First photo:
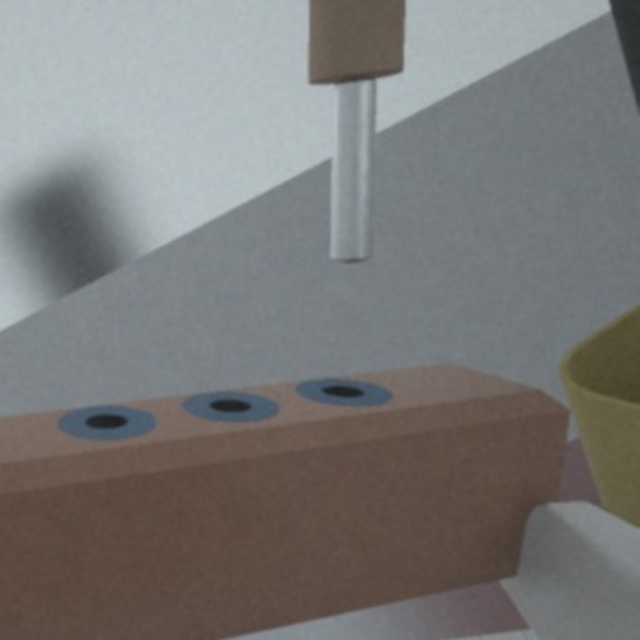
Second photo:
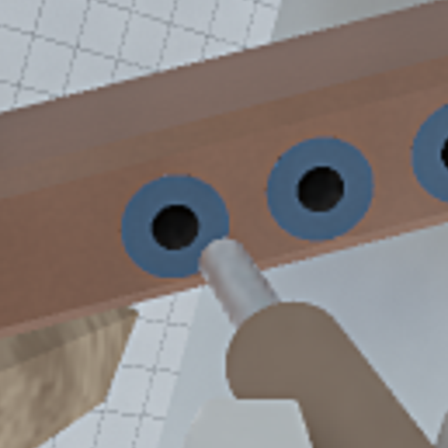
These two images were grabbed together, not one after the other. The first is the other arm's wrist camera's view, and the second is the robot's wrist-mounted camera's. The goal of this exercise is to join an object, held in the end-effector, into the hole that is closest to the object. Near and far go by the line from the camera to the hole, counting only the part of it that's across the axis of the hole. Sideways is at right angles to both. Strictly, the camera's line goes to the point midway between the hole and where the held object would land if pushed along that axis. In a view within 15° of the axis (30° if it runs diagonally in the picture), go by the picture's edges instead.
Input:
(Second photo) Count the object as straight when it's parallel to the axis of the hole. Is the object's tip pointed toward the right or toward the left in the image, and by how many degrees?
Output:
Toward the left, 2.3°

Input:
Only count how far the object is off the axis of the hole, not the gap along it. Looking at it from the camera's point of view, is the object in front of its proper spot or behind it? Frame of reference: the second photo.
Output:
front

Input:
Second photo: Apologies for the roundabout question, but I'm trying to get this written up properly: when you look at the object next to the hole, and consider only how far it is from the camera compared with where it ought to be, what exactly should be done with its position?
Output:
Move it farther from the camera

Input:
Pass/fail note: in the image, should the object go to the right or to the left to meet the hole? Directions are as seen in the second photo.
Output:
To the left

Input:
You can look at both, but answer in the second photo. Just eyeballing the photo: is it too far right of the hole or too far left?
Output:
It's too far right.

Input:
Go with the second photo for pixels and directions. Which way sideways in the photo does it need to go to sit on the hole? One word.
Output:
left
